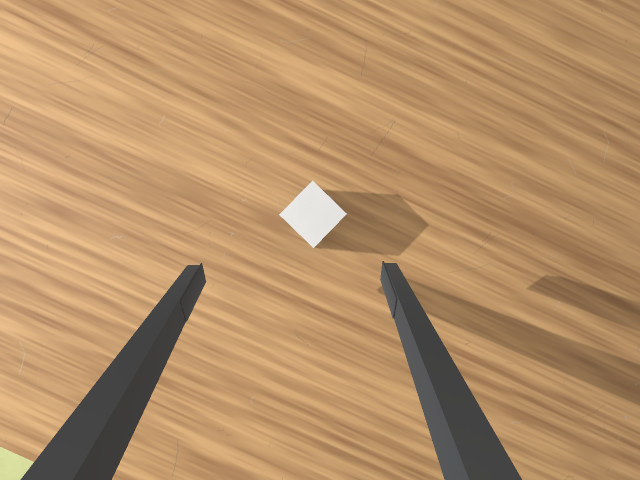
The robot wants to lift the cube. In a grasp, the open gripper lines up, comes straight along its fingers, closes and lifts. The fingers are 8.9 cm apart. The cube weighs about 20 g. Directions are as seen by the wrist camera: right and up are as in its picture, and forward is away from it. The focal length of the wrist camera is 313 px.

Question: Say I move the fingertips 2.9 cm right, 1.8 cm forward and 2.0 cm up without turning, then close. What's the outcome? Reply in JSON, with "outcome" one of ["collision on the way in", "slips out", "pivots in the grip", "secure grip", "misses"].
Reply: {"outcome": "misses"}

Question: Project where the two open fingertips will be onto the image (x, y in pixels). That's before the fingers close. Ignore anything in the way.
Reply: (268, 233) and (426, 232)

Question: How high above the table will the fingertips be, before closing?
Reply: 3.6 cm

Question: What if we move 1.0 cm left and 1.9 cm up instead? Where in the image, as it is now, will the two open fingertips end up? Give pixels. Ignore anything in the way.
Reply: (183, 234) and (360, 233)

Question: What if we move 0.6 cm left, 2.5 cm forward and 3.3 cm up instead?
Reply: (210, 211) and (363, 210)

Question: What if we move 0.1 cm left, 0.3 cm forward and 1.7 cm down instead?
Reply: (205, 305) and (379, 303)
